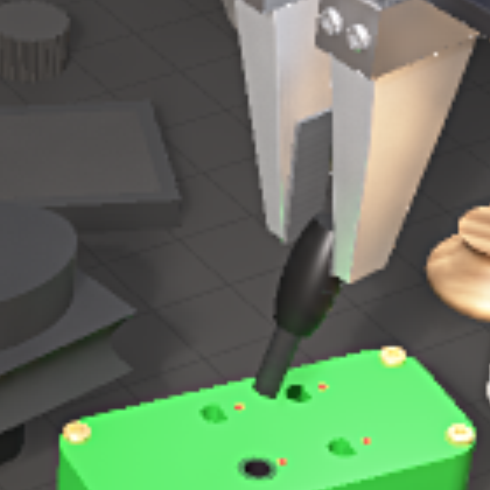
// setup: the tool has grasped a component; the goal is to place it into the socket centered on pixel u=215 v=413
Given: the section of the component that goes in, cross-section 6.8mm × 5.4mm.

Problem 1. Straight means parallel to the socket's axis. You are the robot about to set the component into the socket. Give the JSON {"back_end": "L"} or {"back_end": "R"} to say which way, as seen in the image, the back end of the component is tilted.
{"back_end": "R"}

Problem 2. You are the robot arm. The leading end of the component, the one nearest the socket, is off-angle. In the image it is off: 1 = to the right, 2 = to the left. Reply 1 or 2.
2

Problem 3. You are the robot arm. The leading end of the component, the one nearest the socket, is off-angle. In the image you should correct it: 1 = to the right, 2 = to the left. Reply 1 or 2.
1

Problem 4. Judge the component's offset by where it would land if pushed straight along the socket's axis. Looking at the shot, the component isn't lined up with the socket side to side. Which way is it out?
Right

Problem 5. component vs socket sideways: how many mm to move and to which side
11.2 mm, left

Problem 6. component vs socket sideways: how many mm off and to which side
11.2 mm, right

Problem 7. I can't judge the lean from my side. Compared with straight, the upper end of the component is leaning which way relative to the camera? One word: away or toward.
away

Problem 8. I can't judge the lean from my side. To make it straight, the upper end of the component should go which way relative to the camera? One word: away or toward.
toward

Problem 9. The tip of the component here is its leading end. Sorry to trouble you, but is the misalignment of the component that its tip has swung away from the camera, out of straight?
No
